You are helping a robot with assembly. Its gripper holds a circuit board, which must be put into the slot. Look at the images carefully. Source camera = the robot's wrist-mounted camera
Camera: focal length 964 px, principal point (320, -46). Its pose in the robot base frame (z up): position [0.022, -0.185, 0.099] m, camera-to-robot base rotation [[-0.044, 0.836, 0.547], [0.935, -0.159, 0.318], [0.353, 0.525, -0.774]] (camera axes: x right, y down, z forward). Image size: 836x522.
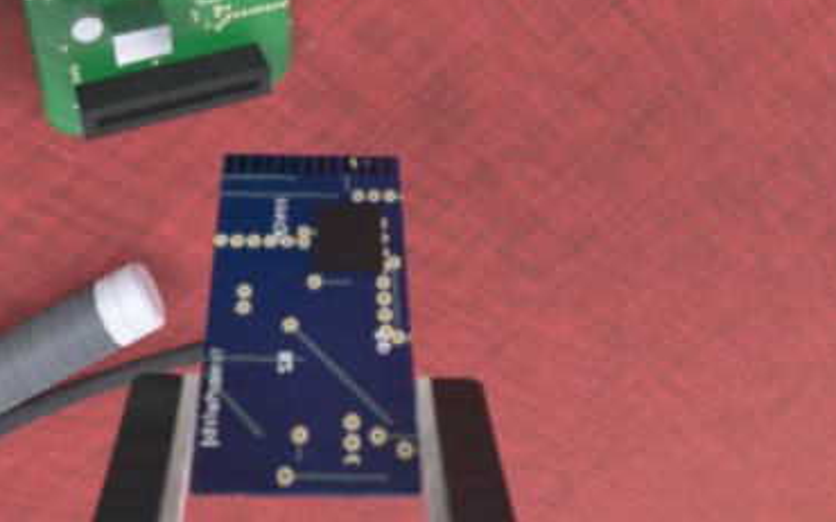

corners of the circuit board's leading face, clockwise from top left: (223, 152), (398, 155), (397, 161), (224, 158)

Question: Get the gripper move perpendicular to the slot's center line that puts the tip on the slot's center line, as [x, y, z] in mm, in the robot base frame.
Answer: [1.2, -16.1, 0.0]
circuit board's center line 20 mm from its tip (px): (309, 272)
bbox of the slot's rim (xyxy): [95, 78, 259, 128]
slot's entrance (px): (179, 103)
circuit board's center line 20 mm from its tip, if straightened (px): (360, 255)

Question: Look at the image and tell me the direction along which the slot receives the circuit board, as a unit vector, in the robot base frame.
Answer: [0.00, 0.00, -1.00]

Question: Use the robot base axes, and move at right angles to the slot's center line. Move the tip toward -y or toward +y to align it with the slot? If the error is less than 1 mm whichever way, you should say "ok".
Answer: -y

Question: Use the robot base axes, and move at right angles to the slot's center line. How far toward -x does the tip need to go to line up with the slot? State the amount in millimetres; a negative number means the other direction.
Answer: -1.2

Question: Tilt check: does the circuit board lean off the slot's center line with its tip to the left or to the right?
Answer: right
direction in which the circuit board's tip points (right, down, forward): [0.01, -0.64, 0.77]
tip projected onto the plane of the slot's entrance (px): (271, 78)
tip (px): (311, 157)
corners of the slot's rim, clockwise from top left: (95, 119), (259, 78), (259, 88), (97, 128)

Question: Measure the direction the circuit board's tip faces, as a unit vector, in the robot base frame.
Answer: [-0.12, 0.35, -0.93]
